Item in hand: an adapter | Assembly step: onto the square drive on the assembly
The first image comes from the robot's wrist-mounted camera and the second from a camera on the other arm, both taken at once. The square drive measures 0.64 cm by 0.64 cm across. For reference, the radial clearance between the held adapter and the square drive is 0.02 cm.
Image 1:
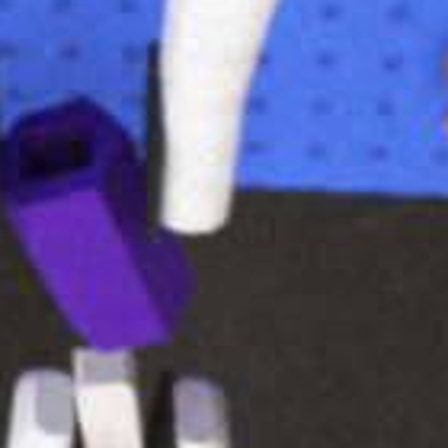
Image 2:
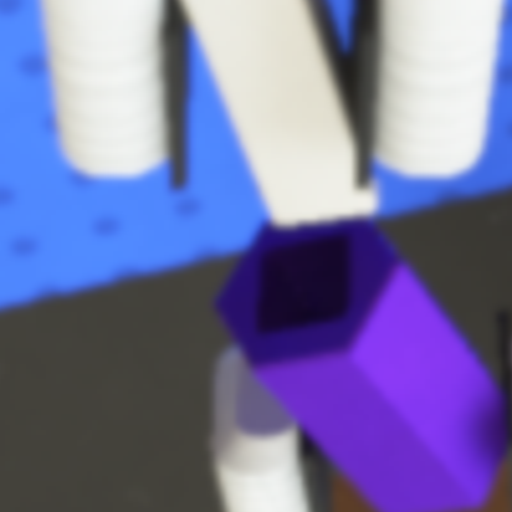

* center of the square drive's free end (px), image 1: (103,366)
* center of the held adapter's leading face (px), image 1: (130,301)
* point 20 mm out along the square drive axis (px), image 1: (82,247)
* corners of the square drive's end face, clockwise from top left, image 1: (79,348), (126,345), (128,385), (79,388)
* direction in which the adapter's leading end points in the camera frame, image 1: [0.32, 0.65, 0.69]
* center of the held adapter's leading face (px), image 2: (303,283)
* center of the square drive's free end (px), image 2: (326,182)
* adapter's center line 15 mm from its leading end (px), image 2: (391,387)
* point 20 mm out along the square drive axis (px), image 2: (387,346)
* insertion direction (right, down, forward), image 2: [-0.23, -0.60, -0.76]
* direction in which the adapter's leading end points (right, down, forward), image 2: [-0.43, -0.56, -0.71]
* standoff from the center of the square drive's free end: 11 mm
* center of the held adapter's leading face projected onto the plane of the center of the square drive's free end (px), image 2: (265,189)
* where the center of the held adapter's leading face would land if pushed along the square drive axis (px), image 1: (138,363)

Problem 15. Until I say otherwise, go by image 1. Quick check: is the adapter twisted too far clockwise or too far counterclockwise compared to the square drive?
counterclockwise

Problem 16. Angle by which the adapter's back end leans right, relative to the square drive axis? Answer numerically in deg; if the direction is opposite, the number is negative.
-12

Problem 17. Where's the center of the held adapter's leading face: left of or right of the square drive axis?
right

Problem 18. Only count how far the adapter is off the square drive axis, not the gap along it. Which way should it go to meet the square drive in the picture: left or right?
Left

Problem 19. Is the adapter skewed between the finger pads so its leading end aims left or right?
right
